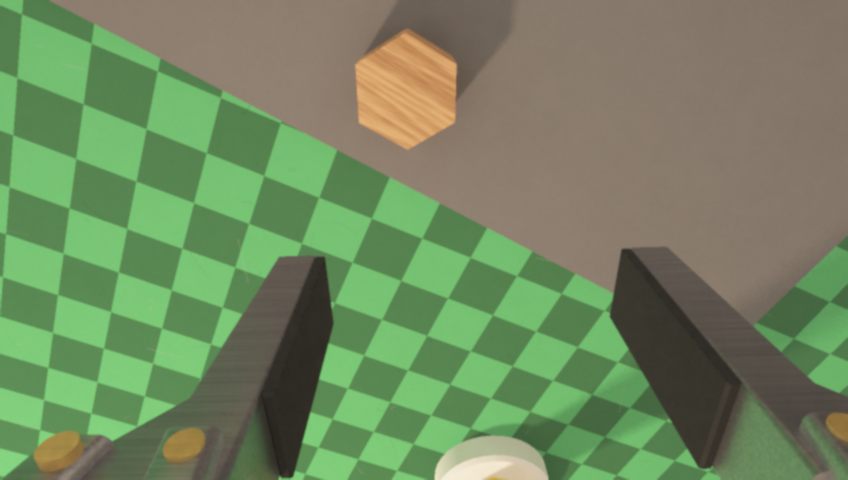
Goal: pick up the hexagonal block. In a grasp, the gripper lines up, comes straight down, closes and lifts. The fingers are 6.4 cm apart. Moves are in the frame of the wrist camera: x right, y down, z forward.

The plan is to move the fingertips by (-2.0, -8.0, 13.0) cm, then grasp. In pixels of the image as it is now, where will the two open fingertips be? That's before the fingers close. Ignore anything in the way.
(339, 101) and (469, 97)

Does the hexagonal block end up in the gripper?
Yes.

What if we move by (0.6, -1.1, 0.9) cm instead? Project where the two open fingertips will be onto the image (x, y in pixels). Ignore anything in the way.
(360, 242) and (623, 235)

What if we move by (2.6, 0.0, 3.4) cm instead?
(438, 278) and (655, 272)

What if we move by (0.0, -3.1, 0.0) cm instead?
(329, 151) and (614, 143)

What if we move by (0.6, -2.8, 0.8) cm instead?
(359, 171) and (624, 164)
